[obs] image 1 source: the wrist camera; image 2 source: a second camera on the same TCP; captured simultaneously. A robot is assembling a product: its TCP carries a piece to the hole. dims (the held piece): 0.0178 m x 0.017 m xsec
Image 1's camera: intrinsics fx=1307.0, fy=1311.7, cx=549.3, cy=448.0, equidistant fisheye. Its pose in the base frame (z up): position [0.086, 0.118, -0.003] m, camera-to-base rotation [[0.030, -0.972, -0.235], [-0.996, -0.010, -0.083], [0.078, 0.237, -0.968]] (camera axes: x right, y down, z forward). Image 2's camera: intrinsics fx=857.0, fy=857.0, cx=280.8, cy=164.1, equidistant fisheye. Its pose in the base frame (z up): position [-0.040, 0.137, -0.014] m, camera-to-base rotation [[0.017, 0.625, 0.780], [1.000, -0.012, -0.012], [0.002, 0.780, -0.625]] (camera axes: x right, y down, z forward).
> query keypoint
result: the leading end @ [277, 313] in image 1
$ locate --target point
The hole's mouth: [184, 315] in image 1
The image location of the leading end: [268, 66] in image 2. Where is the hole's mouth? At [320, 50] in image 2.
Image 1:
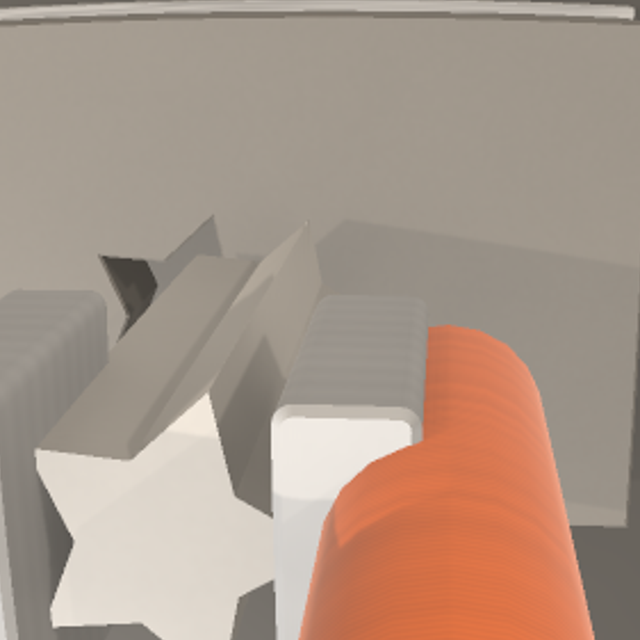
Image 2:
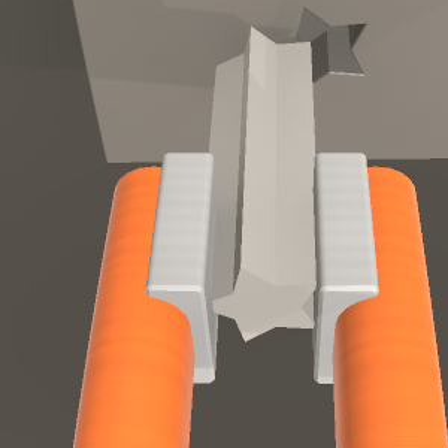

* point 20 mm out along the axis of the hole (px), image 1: [138, 375]
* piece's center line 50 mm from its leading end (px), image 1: [172, 525]
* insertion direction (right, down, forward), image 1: [-0.07, -0.34, 0.94]
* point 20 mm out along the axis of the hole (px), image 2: [324, 124]
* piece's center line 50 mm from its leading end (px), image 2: [264, 290]
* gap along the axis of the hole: 3.1 mm
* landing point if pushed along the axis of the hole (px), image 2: [268, 55]
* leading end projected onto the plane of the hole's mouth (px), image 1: [281, 305]

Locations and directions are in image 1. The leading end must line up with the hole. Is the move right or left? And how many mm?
left, 9.6 mm

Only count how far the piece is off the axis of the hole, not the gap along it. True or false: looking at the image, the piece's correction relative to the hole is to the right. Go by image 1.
False

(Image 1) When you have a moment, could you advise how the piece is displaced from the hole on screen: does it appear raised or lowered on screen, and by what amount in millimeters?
Raised, 0.6 mm

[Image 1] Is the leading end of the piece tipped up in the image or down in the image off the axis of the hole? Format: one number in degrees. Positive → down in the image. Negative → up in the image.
0

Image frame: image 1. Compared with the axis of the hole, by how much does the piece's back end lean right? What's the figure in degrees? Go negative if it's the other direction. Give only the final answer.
0

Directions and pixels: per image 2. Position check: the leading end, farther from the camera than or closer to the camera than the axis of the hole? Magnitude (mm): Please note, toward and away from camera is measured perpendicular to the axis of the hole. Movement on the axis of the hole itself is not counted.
farther, 0.9 mm

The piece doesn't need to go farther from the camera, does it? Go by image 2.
No, it doesn't.
